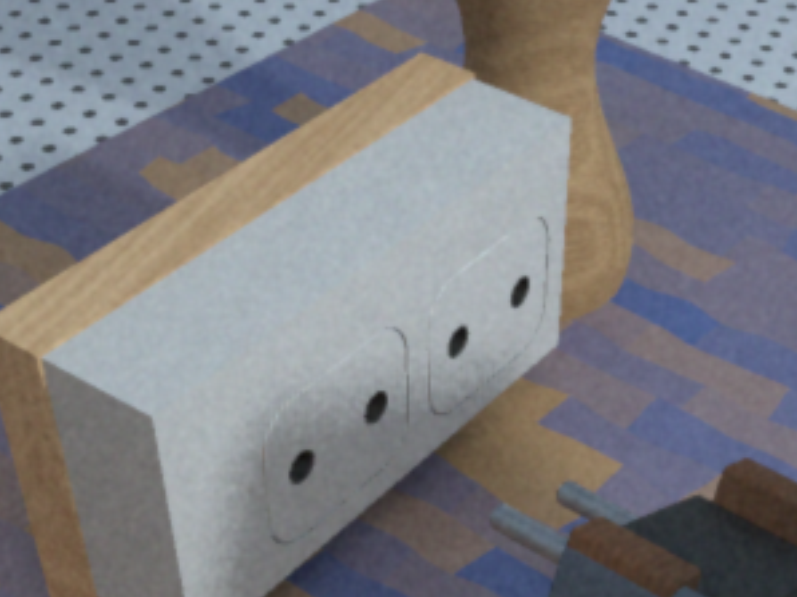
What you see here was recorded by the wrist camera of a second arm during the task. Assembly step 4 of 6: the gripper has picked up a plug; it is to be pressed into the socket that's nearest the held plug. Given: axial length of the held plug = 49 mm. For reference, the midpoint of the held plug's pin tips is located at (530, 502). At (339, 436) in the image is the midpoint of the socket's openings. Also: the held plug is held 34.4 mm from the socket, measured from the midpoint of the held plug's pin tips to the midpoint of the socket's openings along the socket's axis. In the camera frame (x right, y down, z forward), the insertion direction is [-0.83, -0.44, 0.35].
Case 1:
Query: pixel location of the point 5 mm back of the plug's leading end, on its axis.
(555, 516)
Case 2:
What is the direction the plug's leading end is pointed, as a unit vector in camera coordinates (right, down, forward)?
[-0.80, -0.47, 0.38]
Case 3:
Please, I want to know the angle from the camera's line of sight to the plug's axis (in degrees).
64°
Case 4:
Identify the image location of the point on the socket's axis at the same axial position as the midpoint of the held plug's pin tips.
(509, 523)
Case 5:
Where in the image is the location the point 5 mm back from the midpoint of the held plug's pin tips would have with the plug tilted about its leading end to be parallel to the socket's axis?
(556, 515)
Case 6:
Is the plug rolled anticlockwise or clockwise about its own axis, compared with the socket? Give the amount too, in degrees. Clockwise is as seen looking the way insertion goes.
clockwise, 22°
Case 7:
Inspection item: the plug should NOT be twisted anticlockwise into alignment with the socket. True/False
False
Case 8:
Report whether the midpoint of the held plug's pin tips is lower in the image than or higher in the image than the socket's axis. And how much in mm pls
higher, 4.5 mm
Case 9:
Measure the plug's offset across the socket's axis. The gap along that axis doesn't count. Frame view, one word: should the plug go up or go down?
down
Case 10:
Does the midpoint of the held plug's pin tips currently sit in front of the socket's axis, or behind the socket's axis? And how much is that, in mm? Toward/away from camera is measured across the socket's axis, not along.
behind, 3.5 mm
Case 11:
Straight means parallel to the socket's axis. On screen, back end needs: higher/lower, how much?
Higher, 2°
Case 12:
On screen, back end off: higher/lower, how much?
Lower, 2°
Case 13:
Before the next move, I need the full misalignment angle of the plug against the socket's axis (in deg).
3°
